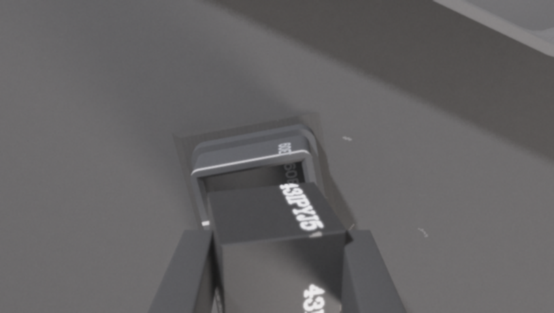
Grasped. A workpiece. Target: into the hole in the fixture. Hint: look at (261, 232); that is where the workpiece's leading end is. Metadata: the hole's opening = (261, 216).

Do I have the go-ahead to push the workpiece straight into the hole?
Not yet. Tilt the workpiece's rear end 13 deg left, pivoting on its leading end. Roll it 11 deg counterclockwise, as seen from its rear end. Shift the workpiece 1 mm away from the camera. Then guide it straight in.

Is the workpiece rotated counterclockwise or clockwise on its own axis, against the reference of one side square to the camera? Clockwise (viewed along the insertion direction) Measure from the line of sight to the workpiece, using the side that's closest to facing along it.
Clockwise
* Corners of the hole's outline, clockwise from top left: (201, 180), (301, 162), (318, 250), (224, 266)
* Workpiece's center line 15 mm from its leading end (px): (273, 263)
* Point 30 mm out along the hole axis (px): (258, 273)
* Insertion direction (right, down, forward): [0.00, -0.36, 0.93]
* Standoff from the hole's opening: 12 mm
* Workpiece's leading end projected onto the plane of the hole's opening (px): (262, 213)
